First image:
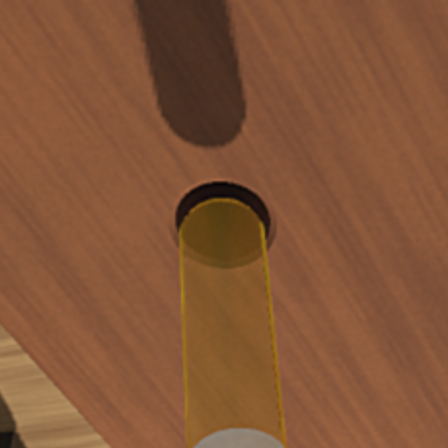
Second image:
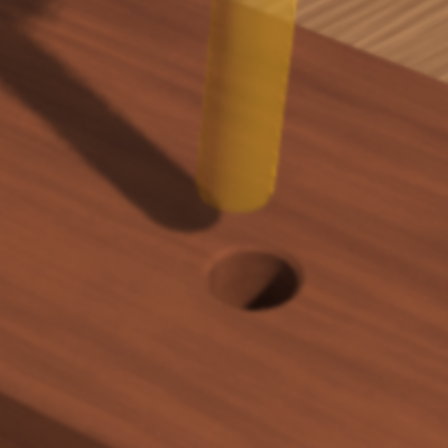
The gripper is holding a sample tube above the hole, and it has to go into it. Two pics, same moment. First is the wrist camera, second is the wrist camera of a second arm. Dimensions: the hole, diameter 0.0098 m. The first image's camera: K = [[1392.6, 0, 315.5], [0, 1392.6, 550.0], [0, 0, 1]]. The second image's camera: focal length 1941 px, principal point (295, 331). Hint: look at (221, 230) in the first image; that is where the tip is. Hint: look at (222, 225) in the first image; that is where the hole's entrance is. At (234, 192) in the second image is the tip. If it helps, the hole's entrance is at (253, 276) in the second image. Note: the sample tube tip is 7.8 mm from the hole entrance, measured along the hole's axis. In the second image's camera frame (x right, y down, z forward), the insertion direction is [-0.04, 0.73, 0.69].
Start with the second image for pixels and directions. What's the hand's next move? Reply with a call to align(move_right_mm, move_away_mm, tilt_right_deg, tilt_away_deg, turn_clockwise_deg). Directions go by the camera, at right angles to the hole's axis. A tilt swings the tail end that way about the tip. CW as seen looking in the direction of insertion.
align(2.2, -4.7, -4, -3, 0)
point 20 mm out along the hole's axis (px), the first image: (213, 358)
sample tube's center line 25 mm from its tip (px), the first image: (234, 412)
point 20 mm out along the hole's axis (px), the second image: (257, 128)
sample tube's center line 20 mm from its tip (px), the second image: (251, 31)
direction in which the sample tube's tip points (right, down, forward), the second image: [-0.11, 0.76, 0.65]
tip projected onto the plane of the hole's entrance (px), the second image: (233, 247)
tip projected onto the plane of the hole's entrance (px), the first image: (224, 182)
